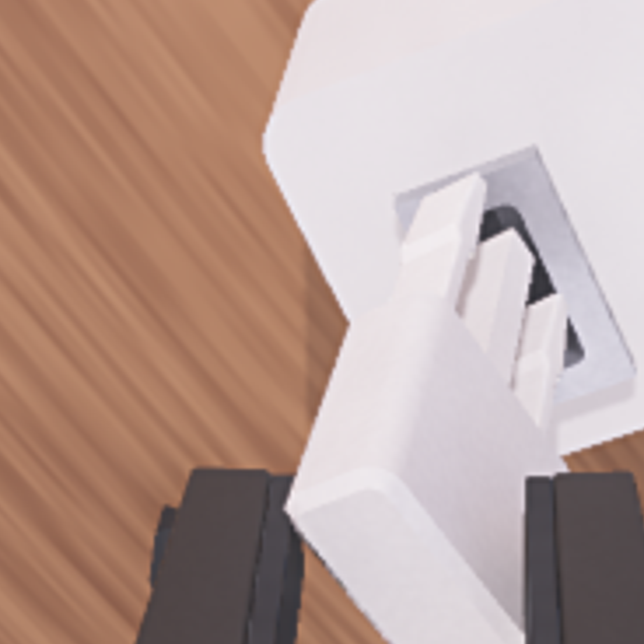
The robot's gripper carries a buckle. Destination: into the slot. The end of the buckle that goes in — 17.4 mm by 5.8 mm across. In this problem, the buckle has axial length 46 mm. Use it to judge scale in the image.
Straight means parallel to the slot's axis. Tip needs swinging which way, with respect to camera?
Away from the camera.
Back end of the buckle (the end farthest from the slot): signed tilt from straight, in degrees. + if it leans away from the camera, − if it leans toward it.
2°
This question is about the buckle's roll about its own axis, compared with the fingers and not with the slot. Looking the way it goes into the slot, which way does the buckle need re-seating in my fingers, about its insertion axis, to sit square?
Clockwise
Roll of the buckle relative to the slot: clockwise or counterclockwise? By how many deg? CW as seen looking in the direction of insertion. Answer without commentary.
9 deg counterclockwise
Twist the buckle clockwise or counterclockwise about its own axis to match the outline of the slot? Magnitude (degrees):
9 deg clockwise
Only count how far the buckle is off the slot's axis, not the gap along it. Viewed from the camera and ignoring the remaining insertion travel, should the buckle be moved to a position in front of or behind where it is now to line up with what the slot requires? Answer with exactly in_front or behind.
behind
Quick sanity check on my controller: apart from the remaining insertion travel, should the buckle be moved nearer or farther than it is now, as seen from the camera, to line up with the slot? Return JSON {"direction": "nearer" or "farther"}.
{"direction": "farther"}
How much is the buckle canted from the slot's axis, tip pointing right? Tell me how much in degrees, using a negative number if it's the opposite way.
5
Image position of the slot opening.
[517, 294]
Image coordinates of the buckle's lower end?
[496, 253]
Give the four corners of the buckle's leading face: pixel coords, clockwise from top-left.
[421, 199], [477, 171], [569, 306], [513, 331]
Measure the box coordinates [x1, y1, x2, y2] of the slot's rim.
[443, 200, 589, 383]
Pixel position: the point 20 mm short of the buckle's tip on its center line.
[466, 381]
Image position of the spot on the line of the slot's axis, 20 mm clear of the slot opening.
[515, 415]
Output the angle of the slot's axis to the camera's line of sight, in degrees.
30
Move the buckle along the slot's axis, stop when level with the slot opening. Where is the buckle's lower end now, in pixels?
[497, 229]
